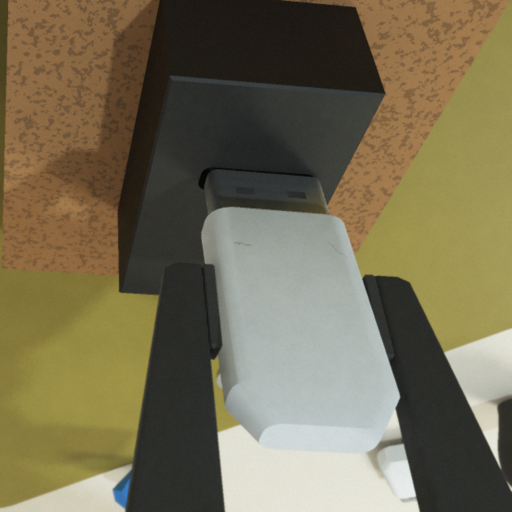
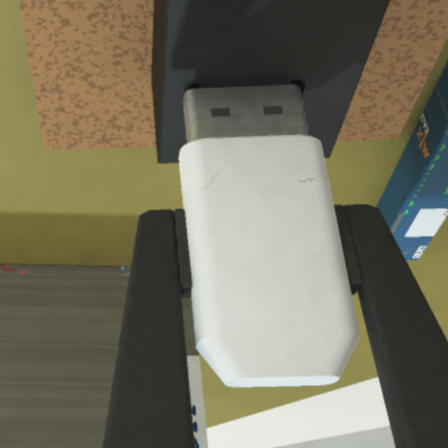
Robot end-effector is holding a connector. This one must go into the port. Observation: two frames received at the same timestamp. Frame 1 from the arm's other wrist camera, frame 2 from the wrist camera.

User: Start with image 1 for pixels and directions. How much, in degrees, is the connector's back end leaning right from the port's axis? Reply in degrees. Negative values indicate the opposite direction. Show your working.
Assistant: Leading end at [261, 184]
50 mm back along its center line: [316, 420]
If it were straight, that would be at [306, 437]
The difference has a component of 12.1 px right
At about 7.03 px/mm, that's 12.1 / 7.03 = 1.7 mm
Its back end leans asin(1.7 / 50) = 2° that way, so its leading end points left
Answer: 2

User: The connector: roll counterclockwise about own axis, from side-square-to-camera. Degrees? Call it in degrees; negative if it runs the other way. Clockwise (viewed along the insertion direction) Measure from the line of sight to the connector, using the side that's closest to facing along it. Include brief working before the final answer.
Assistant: Across its leading end, its midline runs from [205, 180] to [317, 189]
Square to the camera, that would run from [205, 197] to [319, 171]
So it's rolled about 24° clockwise
Answer: -24

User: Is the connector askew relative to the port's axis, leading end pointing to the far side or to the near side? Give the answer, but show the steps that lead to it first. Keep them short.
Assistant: If it were straight, the connector would be seen about 50° from end-on
It's seen about 44° from end-on
Its back end leans 50 - 44 = 6° to the near side, so its leading end points to the far side
Answer: Far side

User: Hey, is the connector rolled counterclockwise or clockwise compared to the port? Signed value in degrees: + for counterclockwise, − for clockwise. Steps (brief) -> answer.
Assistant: Across its leading end, its midline runs from [205, 180] to [317, 189]
Matched to the port, that would run from [205, 180] to [317, 188]
So it's rolled about 0°
Answer: 0

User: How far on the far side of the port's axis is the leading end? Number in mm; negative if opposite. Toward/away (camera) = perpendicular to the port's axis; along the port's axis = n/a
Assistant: 0.3

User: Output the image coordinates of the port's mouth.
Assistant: [256, 182]

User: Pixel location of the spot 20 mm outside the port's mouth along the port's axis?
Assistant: [271, 268]

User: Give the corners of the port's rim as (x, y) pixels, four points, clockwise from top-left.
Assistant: [203, 166], [317, 175], [307, 197], [196, 189]

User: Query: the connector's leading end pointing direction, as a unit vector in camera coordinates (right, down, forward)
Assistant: [0.00, -0.69, 0.72]

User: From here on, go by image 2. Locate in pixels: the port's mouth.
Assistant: [245, 92]

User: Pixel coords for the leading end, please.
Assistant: [240, 94]

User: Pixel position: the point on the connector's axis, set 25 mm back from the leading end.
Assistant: [258, 215]

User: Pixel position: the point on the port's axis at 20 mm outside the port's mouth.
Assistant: [260, 180]

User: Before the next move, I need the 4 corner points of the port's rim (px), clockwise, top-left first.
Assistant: [188, 83], [307, 79], [300, 100], [186, 105]

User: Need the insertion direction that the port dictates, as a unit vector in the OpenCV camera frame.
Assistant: [0.00, -0.81, 0.58]

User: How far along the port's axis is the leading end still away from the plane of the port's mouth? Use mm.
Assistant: 0.5 mm

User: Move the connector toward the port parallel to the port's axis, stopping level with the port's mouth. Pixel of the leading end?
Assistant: [240, 92]

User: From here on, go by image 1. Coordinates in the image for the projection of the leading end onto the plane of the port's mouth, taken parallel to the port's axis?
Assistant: [261, 182]

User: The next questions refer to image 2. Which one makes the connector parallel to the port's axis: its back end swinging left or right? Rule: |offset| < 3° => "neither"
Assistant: neither
